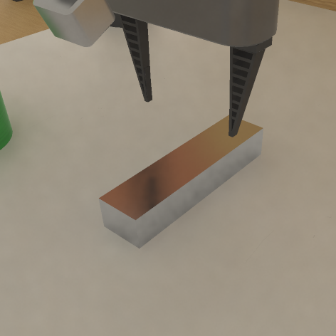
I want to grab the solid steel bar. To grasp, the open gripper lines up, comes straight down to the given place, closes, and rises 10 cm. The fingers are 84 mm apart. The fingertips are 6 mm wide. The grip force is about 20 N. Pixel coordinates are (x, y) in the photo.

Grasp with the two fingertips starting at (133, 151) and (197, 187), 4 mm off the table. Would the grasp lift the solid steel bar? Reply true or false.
false
